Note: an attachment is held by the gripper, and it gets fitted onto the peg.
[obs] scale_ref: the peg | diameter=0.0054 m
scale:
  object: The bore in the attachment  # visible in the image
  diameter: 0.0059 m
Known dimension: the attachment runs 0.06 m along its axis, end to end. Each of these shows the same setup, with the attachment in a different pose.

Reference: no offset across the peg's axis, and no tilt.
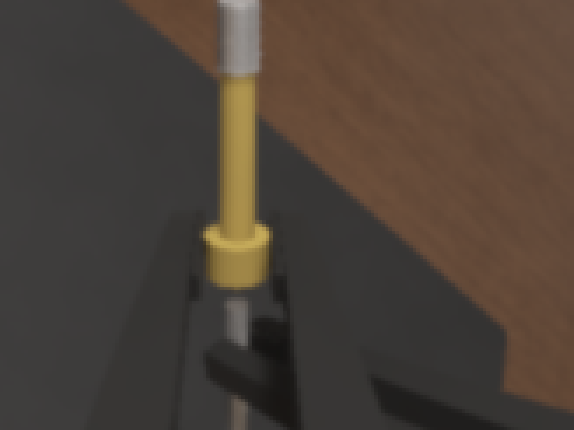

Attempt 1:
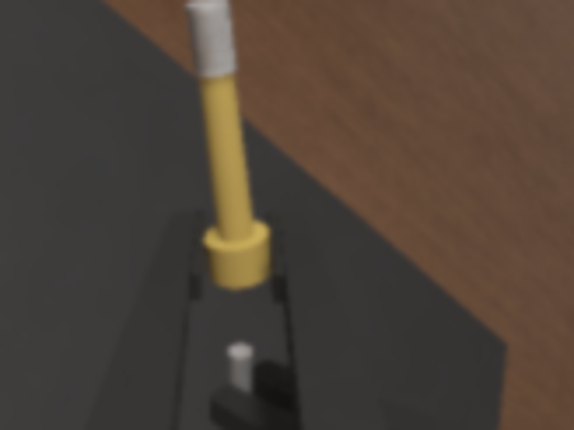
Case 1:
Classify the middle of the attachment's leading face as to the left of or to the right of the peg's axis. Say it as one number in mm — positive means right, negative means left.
0

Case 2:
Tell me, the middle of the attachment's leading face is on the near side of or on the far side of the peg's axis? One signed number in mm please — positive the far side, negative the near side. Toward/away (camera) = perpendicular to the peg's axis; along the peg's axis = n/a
2

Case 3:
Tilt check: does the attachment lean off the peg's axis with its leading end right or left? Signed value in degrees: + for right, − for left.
7

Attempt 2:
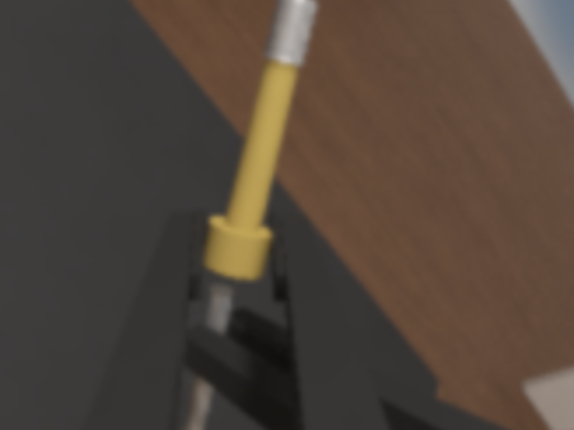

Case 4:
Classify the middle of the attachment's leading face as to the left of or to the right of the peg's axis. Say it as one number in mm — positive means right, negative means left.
1

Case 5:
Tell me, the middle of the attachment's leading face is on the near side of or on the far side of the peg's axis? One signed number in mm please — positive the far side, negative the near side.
1

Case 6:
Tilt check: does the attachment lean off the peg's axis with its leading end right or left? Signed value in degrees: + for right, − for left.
-2

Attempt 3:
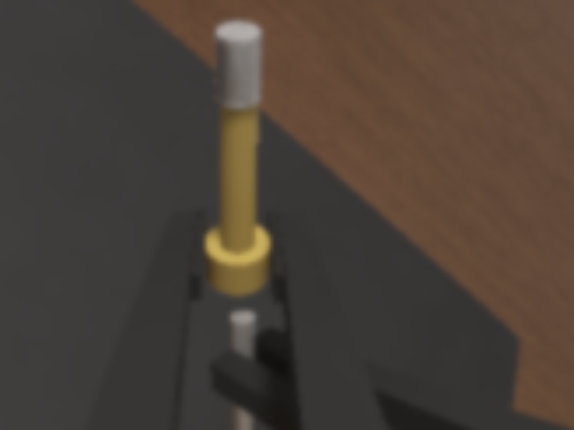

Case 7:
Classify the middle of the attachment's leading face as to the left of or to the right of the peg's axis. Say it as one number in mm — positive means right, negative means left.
-1

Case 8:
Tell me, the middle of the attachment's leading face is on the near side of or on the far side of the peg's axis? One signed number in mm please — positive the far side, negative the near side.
3

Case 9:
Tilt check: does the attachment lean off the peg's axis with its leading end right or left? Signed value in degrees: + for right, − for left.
0

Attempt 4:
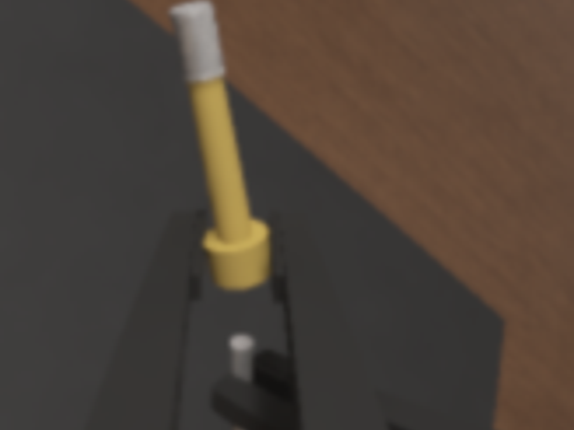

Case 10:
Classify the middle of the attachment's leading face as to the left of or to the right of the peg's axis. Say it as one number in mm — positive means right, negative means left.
0

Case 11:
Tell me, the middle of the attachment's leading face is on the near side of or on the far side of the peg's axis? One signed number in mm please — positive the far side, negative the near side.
-2

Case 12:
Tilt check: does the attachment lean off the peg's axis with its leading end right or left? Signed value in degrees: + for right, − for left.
10
